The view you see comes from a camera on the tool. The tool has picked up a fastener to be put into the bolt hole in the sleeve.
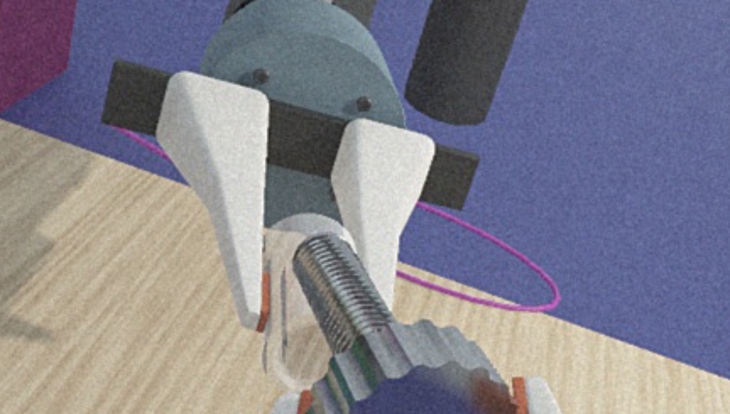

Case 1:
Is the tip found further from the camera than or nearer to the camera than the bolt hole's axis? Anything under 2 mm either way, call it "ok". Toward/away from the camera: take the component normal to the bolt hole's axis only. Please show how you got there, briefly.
Tip at (322, 258), bolt hole at (315, 357)
Gap along the axis ≈ 10.2 mm
Pushed straight in, it lands at (319, 236)
Its miss has a component of 120.3 px nearer to the camera
Scale that way ≈ 4.27 px/mm
Offset = 120.3 / 4.27 = 28.2 mm
Answer: nearer

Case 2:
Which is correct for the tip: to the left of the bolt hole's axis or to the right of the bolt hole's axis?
right

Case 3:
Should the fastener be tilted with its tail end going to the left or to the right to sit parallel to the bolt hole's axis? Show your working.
Tip at (322, 258)
50 mm back along its center line: (399, 401)
If it were straight, that would be at (338, 410)
The difference has a component of 61.3 px to the right
At about 6.88 px/mm, that's 61.3 / 6.88 = 8.9 mm
Its tail end leans asin(8.9 / 50) = 10° that way, so its tip points to the left
Answer: left
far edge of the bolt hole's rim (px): (317, 384)
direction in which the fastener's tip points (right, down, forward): [-0.40, -0.39, 0.83]
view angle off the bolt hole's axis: 32°
